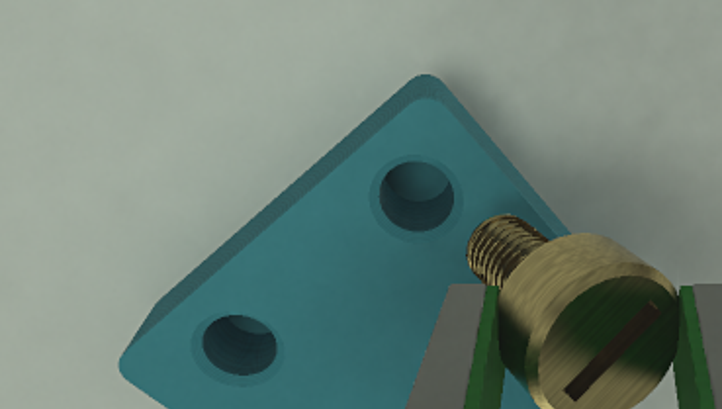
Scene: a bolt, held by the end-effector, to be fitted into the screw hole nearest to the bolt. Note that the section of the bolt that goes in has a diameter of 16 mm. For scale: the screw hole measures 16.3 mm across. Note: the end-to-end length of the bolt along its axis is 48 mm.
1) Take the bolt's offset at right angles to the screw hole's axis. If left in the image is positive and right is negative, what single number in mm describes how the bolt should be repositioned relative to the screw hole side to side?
+16.4 mm
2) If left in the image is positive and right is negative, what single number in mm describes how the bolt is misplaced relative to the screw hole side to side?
-16.4 mm
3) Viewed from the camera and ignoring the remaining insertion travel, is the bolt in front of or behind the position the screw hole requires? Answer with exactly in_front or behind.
behind
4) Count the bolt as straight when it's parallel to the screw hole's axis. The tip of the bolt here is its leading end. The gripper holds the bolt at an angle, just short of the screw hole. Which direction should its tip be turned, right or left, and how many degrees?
Right, 18 degrees
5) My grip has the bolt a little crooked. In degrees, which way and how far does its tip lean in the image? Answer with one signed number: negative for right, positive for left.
18°
